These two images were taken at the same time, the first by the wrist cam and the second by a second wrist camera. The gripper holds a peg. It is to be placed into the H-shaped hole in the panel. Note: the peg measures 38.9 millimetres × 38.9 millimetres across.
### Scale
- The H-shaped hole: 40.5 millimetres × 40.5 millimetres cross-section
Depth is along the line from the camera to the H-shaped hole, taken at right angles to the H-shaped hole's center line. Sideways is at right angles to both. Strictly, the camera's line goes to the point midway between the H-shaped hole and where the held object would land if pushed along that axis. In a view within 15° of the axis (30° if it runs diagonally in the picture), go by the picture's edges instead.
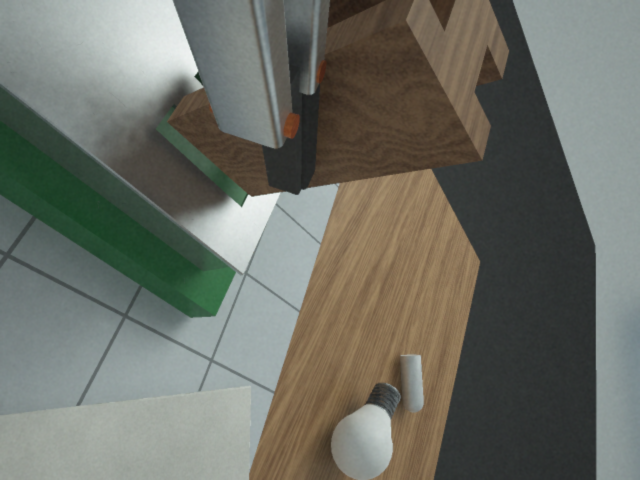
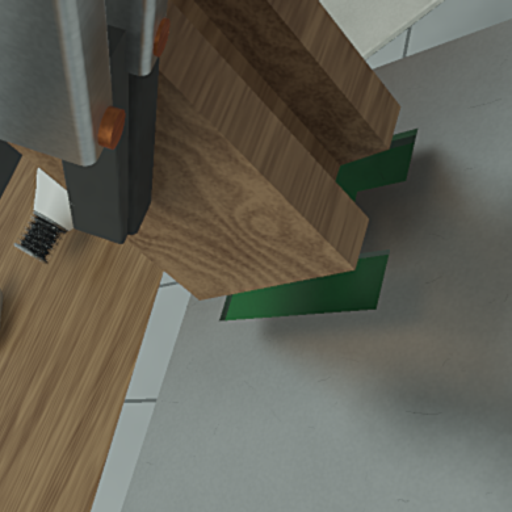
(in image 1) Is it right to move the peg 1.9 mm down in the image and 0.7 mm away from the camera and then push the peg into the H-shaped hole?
Not yet. Swing the peg's rear end 4 deg up in the image and 5 deg away from the camera, pivoting on its leading end. Roll it 3 deg clockwise, as seen from its rear end. Then make that move, and push it straight in.
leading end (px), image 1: (236, 120)
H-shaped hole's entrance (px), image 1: (225, 132)
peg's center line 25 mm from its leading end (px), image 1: (285, 103)
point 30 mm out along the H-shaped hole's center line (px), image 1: (282, 104)
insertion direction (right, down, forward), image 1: [-0.76, 0.14, 0.64]
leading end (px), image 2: (295, 207)
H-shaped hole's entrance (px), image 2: (312, 230)
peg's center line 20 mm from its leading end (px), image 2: (233, 143)
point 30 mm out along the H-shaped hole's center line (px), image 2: (219, 149)
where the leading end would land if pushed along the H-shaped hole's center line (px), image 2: (320, 229)
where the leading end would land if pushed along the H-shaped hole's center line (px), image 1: (221, 127)
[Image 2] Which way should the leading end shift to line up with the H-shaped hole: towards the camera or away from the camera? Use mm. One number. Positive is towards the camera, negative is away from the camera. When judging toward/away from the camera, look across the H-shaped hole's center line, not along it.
-1.7
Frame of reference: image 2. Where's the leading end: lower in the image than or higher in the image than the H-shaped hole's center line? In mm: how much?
1.1 mm higher
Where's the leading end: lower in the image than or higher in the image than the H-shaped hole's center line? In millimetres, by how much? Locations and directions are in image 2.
1.1 mm higher
